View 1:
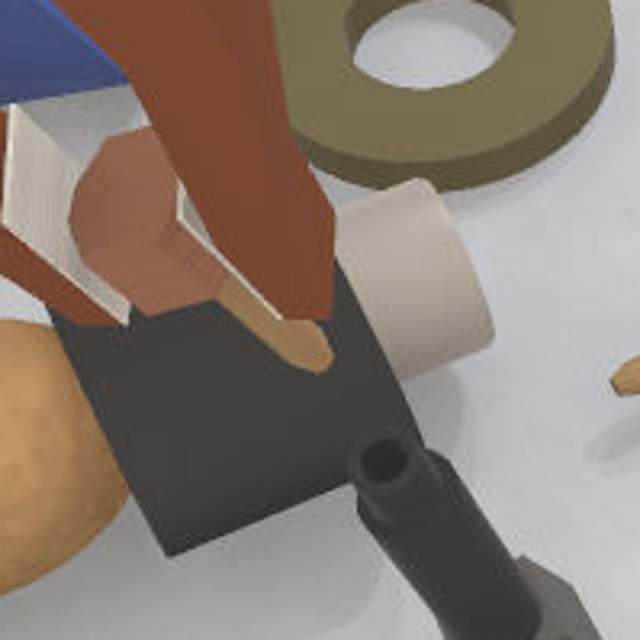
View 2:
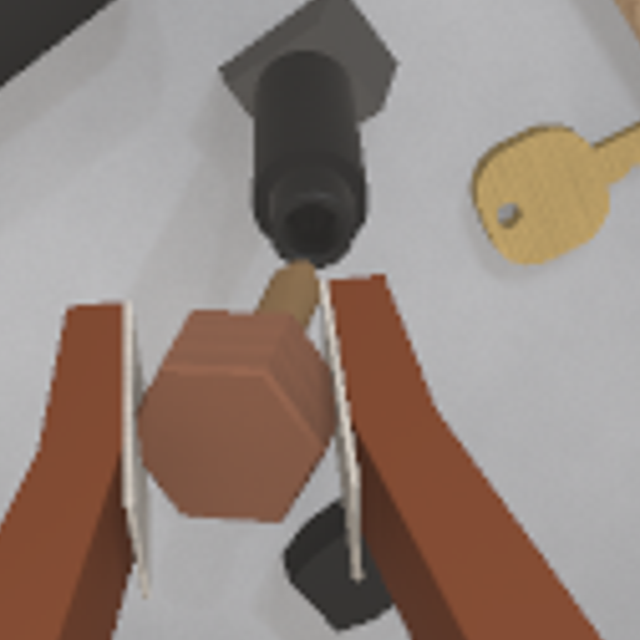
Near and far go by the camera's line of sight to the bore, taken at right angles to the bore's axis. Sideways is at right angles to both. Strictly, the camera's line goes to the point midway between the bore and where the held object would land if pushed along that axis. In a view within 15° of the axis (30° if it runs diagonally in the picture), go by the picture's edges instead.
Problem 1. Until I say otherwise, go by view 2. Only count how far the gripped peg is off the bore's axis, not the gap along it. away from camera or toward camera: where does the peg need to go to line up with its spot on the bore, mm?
away from camera, 3 mm
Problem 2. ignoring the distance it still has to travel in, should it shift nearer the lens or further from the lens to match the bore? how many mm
further from the lens, 3 mm
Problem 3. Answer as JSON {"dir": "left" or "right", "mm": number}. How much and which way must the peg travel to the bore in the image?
{"dir": "right", "mm": 1}
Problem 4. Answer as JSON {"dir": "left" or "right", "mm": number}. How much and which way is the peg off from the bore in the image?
{"dir": "left", "mm": 1}
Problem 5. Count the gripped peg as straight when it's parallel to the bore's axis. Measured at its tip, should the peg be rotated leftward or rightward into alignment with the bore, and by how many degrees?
Leftward, 13°
